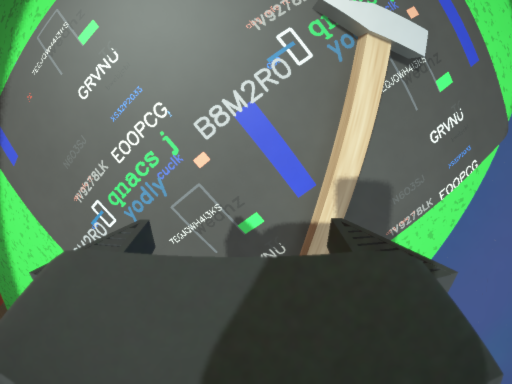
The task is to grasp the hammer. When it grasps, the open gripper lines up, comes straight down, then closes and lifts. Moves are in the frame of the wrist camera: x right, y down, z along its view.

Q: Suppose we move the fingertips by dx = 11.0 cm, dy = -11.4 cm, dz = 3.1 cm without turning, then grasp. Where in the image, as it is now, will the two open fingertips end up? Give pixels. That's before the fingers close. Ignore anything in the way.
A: [356, 44] and [441, 64]

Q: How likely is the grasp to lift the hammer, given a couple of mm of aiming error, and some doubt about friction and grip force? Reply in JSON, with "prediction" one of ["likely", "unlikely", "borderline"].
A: {"prediction": "likely"}
